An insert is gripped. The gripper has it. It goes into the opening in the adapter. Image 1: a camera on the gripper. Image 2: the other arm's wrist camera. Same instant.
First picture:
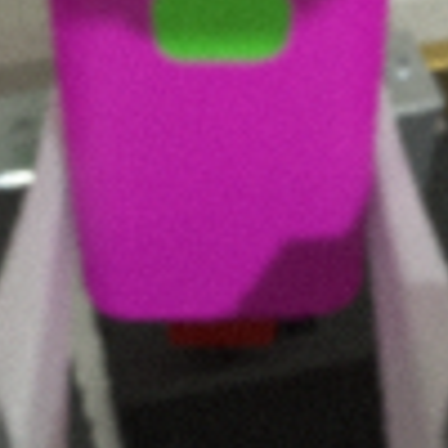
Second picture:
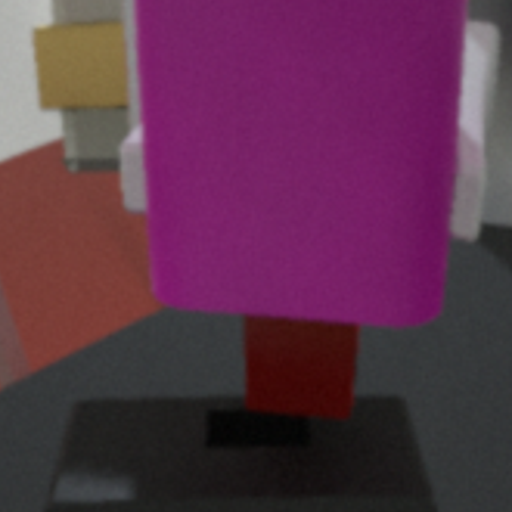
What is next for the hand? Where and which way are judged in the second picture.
Twist the insert 12° counterclockwise, as seen from its rear end. Shift the insert 4.9 mm left and 2.0 mm towards the camera. Then push it straight in.
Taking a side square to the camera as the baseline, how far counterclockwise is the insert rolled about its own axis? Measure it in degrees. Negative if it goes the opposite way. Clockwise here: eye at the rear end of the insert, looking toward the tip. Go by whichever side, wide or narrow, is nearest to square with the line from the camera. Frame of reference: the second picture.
-7
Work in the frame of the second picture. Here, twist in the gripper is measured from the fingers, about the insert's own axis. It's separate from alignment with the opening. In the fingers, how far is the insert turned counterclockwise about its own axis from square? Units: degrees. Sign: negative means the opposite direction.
0
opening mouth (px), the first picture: (260, 314)
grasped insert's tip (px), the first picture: (221, 319)
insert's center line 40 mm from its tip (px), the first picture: (218, 46)
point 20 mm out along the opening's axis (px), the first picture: (261, 199)
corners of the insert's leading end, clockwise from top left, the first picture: (172, 295), (268, 293), (271, 343), (172, 345)
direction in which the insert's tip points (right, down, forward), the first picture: [0.00, 0.77, 0.64]
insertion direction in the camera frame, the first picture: [0.02, 0.76, 0.65]
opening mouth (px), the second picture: (257, 427)
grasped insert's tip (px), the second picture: (302, 396)
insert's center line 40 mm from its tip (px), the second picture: (307, 36)
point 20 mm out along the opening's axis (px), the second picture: (258, 265)
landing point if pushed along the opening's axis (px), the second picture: (301, 418)
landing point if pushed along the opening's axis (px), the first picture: (221, 334)
